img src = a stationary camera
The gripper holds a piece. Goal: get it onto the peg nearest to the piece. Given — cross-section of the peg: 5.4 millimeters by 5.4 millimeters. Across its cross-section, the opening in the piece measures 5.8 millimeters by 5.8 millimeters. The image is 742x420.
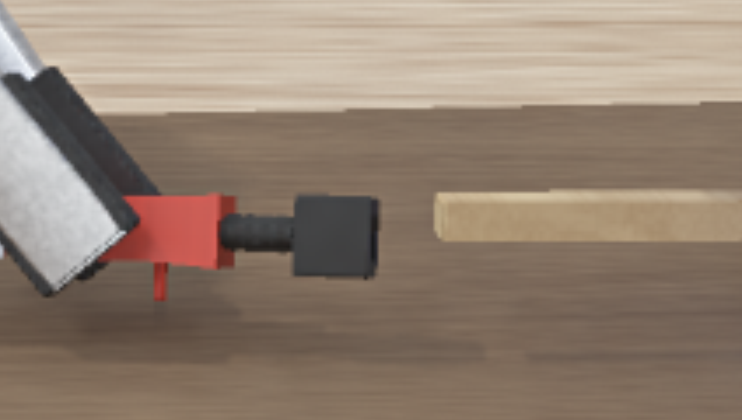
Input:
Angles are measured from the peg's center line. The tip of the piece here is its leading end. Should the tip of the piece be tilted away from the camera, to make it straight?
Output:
Yes
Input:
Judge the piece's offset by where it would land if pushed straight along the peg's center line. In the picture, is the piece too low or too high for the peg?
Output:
It's too low in the picture.
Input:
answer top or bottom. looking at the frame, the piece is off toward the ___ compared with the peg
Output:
bottom
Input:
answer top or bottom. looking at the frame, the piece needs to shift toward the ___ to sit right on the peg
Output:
top
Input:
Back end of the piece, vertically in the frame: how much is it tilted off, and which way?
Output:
3°, up
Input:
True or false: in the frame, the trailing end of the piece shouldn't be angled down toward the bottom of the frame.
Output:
False
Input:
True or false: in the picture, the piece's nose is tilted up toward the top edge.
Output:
False
